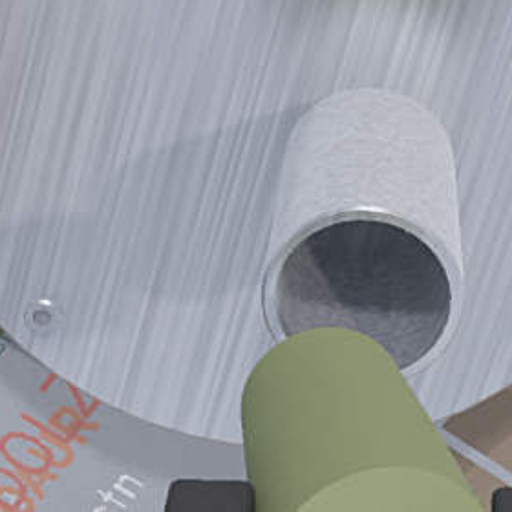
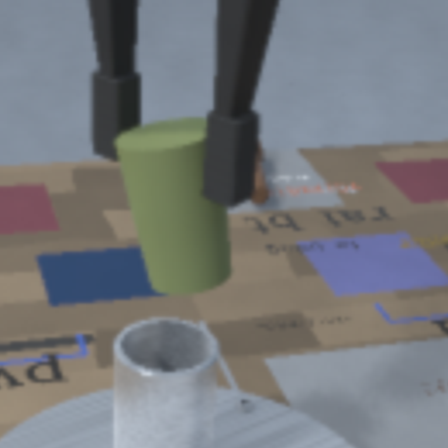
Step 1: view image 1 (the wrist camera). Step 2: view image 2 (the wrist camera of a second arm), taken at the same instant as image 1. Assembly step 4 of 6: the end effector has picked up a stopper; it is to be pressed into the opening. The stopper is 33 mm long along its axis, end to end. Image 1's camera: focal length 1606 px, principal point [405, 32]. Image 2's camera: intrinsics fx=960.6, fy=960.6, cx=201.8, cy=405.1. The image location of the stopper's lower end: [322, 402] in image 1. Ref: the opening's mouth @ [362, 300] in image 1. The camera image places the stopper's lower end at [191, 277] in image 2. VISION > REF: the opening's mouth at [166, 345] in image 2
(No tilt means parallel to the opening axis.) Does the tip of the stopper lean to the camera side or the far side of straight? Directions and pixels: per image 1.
It leans to the far side, by 4°.
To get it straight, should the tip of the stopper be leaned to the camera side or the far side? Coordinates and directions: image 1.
Lean it 4° to the camera side.
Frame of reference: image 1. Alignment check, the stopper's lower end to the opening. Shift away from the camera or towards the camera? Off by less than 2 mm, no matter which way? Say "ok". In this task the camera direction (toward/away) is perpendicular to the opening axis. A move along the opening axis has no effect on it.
towards
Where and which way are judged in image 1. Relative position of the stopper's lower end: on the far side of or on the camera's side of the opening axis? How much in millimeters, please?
far side, 3.1 mm
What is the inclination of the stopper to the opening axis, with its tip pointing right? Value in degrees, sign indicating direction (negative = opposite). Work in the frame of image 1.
-12
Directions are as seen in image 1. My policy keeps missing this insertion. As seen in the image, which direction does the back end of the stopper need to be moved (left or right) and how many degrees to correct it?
Left, 12 degrees
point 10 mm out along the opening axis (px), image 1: [361, 340]
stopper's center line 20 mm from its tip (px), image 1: [356, 498]
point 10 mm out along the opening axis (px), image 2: [168, 309]
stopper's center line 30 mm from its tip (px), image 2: [169, 147]
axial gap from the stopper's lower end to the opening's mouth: 19.0 mm
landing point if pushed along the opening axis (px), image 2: [187, 347]
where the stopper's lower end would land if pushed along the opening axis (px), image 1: [329, 320]
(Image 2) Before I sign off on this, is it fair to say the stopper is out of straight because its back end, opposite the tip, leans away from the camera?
Yes
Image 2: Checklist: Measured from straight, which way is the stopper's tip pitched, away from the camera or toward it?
The tip is pitched 6° toward the camera.
